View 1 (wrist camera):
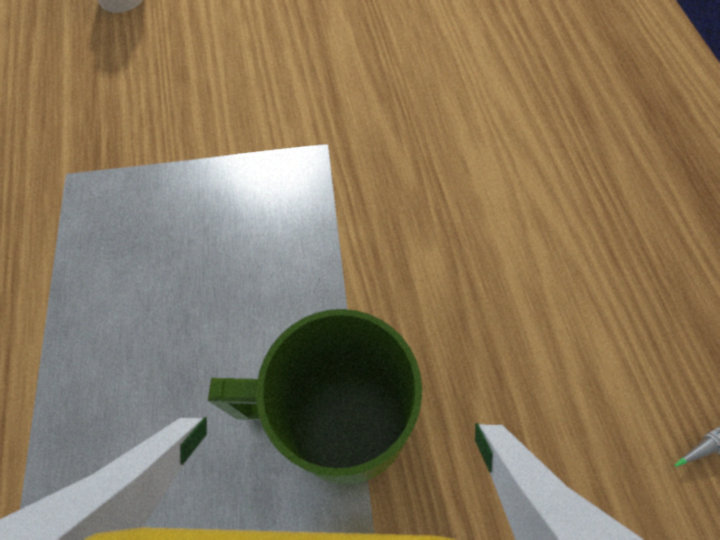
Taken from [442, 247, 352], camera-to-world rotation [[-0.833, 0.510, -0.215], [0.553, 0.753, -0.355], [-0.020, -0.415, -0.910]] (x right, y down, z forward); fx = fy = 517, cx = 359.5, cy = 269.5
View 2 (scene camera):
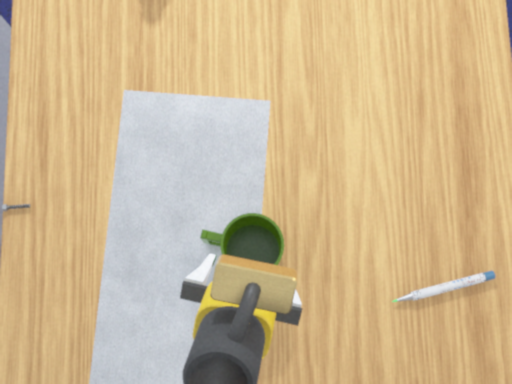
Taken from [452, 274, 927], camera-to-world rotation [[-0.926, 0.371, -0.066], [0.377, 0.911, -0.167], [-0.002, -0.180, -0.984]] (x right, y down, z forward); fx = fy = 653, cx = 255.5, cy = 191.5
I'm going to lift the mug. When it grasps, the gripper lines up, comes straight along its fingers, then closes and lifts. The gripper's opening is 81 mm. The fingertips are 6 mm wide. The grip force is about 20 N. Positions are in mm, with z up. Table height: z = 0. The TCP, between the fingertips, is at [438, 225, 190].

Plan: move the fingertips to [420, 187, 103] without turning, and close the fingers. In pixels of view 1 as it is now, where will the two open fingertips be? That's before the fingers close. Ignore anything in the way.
[257, 362] and [422, 365]

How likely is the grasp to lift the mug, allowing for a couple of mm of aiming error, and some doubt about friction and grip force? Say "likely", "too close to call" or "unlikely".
unlikely
